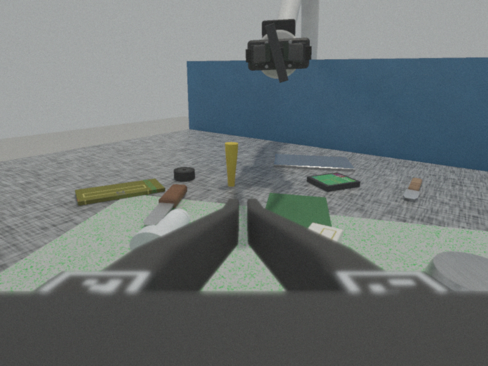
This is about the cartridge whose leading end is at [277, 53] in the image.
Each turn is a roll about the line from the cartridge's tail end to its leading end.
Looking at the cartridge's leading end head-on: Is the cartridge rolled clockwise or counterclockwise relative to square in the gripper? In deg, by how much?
15 degrees counterclockwise
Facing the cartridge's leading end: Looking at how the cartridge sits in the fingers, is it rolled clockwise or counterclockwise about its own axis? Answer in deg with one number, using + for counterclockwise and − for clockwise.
+15
